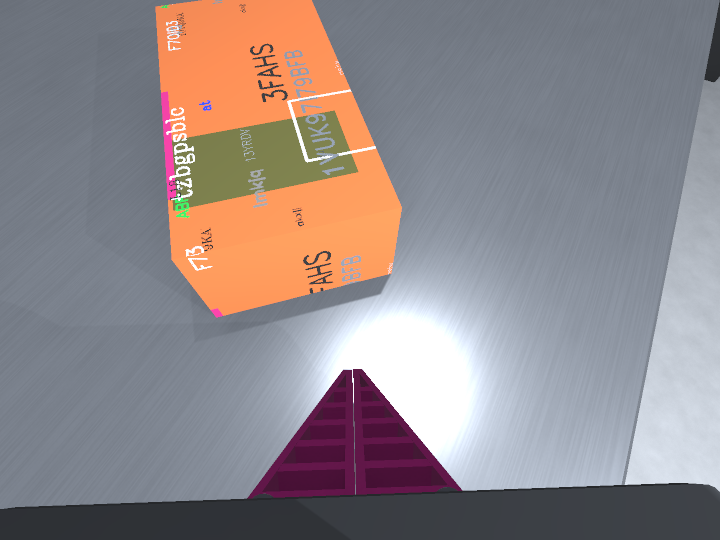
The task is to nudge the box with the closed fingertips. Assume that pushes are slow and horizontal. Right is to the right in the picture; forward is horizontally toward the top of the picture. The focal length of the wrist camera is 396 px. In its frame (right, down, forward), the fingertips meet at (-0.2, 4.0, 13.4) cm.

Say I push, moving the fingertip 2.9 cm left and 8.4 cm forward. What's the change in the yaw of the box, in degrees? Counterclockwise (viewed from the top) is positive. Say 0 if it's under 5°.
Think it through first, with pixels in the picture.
The push goes from (353, 389) to (290, 196).
In the picture, it goes mostly up.
The center of mass is at (266, 132). Projected to the push's height, it's at (268, 141).
The push's line passes through the center of mass.
Pushing up, through the center of mass, slides it with almost no turn.
Answer: 0
